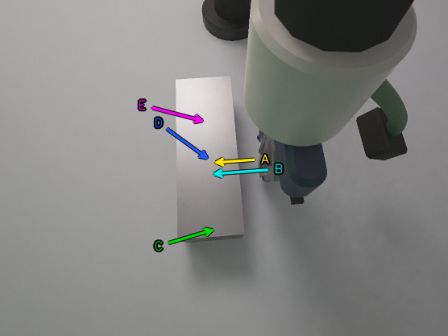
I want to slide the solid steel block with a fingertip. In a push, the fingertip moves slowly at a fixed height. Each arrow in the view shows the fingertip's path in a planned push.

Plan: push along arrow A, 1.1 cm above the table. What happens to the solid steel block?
It slides along with almost no turn.
